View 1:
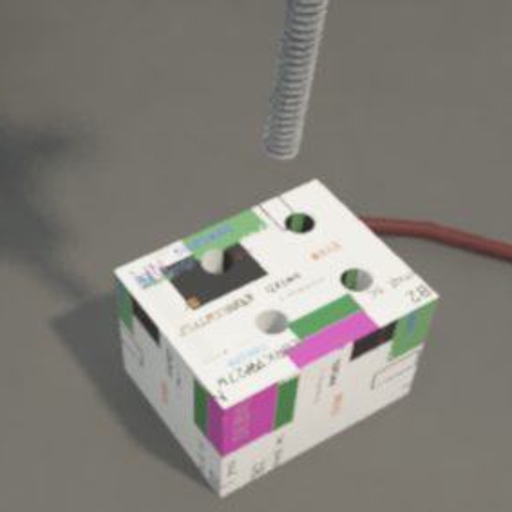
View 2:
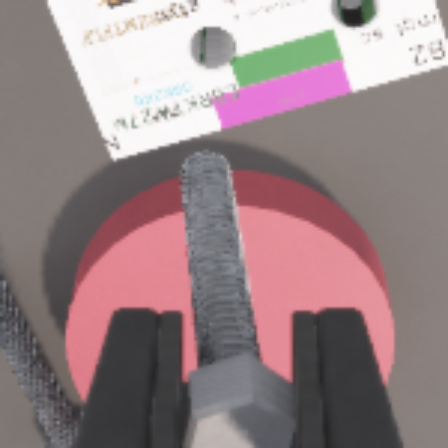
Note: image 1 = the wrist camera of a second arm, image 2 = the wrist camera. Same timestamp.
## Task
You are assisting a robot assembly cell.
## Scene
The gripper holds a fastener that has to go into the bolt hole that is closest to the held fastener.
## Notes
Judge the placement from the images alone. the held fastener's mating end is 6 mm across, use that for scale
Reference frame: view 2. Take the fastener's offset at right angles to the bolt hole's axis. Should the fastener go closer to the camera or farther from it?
Farther

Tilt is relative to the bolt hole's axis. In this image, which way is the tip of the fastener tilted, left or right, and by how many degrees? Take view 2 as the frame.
Left, 5 degrees

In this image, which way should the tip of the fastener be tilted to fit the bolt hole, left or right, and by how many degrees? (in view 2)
Right, 5 degrees
